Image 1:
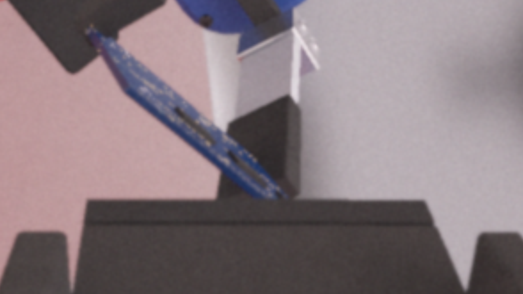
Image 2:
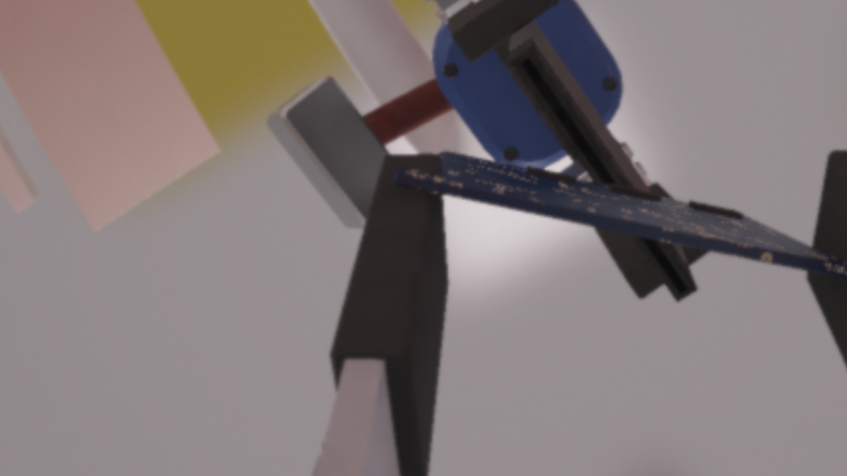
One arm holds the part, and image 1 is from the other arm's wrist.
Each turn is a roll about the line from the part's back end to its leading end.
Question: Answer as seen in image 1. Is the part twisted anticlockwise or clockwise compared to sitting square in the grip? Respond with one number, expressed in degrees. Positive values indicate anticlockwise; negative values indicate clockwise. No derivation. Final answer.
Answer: 12.6
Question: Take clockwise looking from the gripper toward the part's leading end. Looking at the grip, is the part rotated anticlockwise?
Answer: no
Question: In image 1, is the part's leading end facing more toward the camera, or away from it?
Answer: toward
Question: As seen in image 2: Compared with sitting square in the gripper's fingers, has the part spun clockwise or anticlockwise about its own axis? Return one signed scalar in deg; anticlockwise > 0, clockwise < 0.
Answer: -12.6
